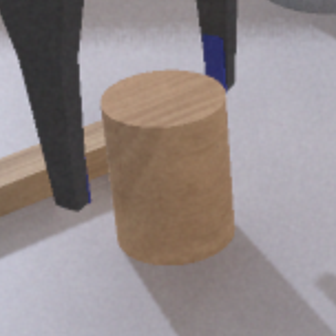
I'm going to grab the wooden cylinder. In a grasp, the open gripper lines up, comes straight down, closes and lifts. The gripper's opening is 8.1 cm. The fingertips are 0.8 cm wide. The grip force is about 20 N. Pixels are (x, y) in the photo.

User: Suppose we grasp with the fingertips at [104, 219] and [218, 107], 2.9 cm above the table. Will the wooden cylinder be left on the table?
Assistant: No.
